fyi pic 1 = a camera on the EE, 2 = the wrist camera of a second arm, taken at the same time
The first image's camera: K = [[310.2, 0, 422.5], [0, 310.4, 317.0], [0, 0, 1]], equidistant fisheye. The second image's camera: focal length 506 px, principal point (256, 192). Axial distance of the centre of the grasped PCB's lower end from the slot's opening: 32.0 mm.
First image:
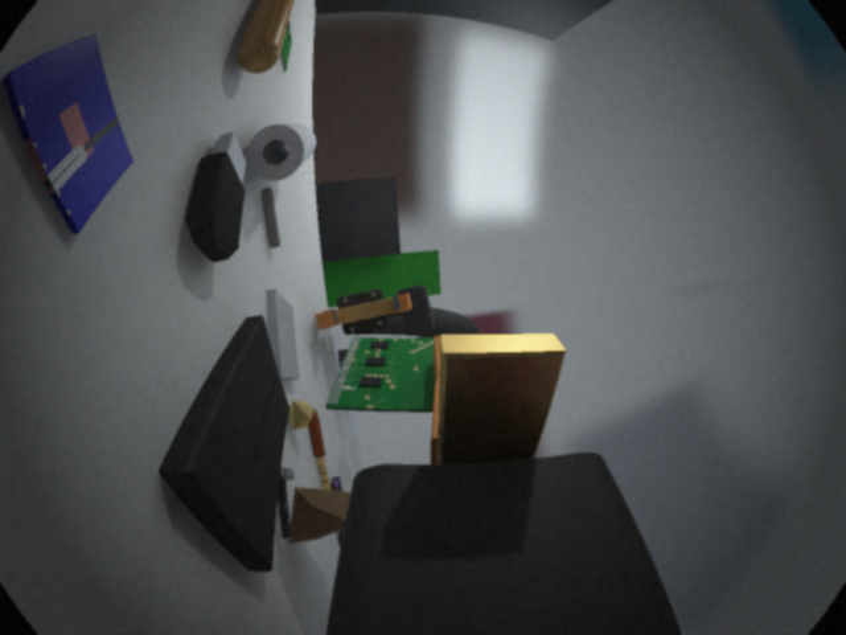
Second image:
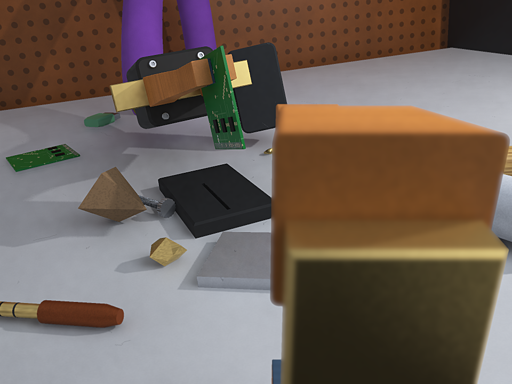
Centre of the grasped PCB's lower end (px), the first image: (341, 367)
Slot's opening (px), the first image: (266, 414)
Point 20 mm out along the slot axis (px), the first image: (314, 409)
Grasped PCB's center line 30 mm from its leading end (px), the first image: (414, 369)
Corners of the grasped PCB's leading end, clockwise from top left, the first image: (352, 338), (353, 341), (326, 408), (325, 404)
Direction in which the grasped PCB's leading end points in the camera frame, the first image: [-1.00, 0.00, 0.00]
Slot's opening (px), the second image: (214, 195)
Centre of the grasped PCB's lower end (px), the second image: (229, 149)
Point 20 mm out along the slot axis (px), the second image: (210, 164)
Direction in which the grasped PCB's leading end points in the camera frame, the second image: [0.21, 0.96, 0.17]
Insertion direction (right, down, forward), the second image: [0.09, 0.92, 0.37]
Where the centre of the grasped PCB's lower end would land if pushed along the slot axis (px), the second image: (235, 200)
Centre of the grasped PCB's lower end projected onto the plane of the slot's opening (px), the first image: (267, 376)

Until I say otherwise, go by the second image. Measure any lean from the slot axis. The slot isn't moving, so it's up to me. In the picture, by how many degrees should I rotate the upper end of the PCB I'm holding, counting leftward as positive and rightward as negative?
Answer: -5.9°

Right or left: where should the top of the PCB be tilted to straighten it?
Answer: right

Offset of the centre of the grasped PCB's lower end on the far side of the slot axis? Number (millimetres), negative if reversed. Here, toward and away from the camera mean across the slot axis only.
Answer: -12.2

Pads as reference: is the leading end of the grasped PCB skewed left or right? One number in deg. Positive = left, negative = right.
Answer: 0.0

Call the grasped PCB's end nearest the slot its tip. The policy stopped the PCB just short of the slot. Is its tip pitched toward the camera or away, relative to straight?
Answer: Its tip is pitched toward the camera.

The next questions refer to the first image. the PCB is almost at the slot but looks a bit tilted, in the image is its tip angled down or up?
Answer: its tip is angled up.

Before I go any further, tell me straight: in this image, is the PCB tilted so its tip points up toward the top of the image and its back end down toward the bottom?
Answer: Yes

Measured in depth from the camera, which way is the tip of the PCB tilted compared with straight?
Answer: Away from the camera

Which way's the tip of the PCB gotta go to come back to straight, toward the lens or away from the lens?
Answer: Toward
